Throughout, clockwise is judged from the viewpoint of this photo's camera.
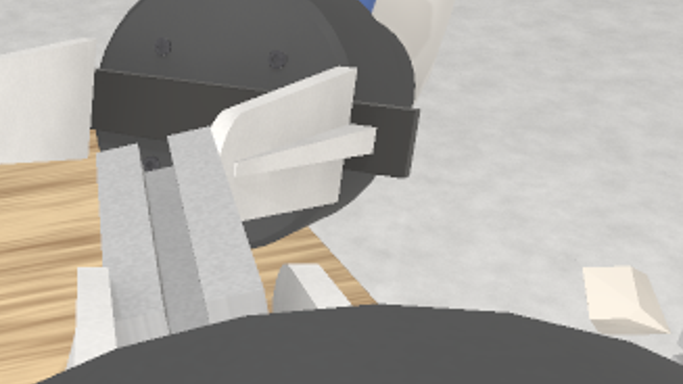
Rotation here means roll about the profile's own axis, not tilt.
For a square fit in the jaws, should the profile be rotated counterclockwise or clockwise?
clockwise
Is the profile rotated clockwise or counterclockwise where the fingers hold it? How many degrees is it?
counterclockwise, 13°
